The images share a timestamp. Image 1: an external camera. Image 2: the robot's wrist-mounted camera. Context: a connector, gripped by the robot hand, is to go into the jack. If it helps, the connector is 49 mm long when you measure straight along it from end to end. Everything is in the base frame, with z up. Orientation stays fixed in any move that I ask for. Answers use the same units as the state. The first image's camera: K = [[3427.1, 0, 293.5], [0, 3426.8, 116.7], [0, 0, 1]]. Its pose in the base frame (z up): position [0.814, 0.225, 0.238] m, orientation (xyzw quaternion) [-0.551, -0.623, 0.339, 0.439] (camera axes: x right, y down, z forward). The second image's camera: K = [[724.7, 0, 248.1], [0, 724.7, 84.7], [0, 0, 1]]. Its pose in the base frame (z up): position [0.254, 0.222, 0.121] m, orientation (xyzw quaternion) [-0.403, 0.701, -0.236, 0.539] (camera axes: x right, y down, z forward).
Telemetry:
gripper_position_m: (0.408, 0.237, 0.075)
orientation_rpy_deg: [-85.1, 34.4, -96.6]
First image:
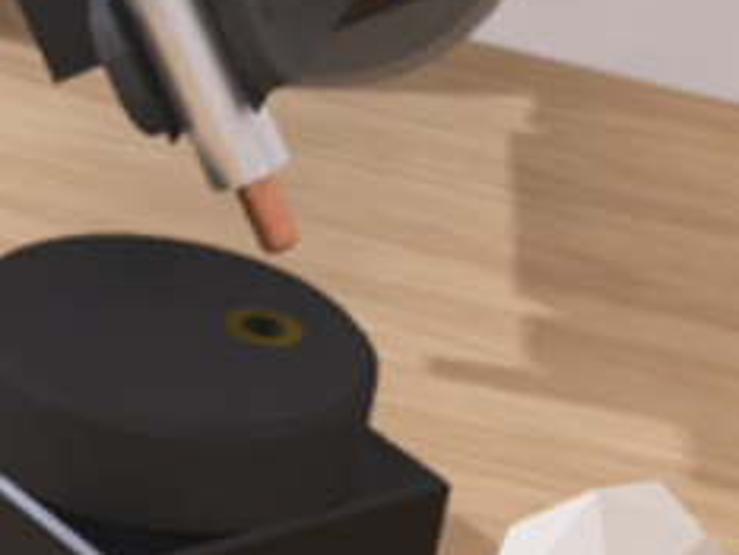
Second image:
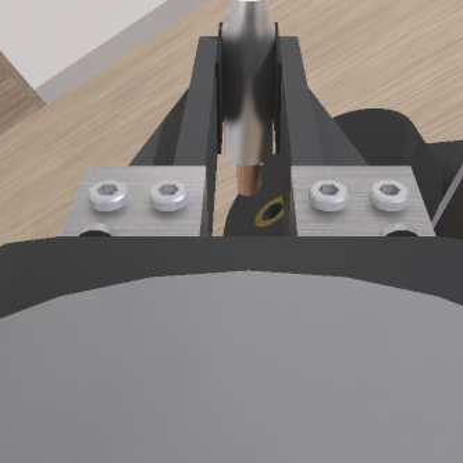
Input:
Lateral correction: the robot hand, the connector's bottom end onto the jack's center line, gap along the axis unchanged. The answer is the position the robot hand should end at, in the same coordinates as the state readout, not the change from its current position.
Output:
(0.412, 0.236, 0.075)
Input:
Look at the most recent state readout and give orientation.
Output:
[-85.1, 34.4, -96.6]
